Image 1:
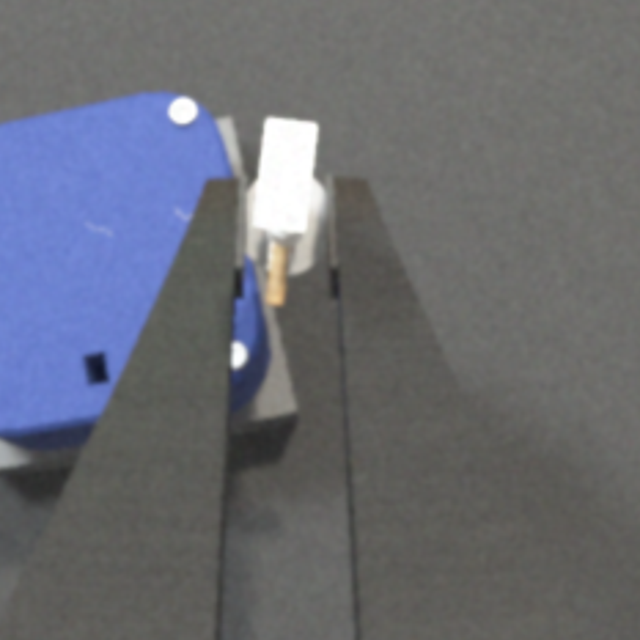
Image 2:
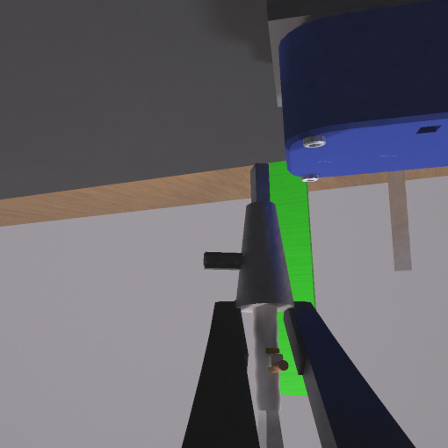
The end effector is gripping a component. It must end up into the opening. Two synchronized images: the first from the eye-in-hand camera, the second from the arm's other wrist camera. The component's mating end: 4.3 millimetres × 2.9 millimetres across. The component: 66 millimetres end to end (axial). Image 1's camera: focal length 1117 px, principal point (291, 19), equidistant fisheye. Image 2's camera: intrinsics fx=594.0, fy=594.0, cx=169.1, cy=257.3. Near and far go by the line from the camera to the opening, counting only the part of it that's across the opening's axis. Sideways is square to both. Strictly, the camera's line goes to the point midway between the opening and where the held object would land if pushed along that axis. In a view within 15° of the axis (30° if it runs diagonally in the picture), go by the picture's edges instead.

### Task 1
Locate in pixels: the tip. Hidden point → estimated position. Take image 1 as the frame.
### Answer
(286, 247)
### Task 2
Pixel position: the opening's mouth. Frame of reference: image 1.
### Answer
(96, 368)
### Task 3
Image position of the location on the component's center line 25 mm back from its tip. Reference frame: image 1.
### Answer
(285, 227)
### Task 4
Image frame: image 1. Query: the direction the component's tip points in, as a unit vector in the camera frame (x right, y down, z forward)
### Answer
[0.00, 0.30, 0.95]
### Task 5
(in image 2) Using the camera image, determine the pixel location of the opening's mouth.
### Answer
(428, 129)
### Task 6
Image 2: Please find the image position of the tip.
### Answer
(259, 167)
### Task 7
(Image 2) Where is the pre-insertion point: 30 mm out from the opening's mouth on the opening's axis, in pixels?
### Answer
(441, 292)
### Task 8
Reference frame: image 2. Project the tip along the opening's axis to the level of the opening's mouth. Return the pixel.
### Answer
(258, 159)
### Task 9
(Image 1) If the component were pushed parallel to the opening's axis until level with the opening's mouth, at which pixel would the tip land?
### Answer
(286, 250)
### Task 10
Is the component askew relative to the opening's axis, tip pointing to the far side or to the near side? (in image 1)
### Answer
Far side
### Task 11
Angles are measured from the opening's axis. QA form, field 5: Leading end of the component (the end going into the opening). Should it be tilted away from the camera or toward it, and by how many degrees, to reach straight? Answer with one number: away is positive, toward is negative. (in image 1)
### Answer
-11.0°
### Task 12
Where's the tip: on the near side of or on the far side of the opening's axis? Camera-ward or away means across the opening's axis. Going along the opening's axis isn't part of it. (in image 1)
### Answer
Far side
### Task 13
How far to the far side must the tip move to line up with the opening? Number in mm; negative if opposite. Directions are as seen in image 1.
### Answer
-1
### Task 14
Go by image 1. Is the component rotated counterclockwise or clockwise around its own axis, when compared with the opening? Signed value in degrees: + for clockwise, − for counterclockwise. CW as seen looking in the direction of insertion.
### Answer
19.4
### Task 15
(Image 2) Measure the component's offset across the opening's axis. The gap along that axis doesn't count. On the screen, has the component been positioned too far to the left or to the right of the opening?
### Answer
It has been positioned too far to the left.
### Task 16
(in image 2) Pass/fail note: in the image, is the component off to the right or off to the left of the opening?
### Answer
Off to the left
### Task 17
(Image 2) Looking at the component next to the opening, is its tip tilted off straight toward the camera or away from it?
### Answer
Its tip is tilted off away from the camera.
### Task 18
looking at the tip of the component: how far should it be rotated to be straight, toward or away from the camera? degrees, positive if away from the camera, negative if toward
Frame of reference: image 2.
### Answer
-11.3°
